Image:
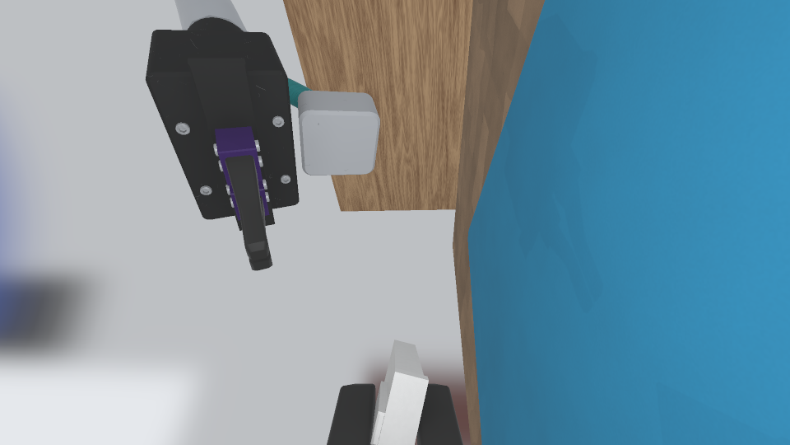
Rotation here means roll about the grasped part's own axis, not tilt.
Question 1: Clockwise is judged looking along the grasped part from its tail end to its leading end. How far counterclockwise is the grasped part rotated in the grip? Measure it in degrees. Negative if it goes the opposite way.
-14
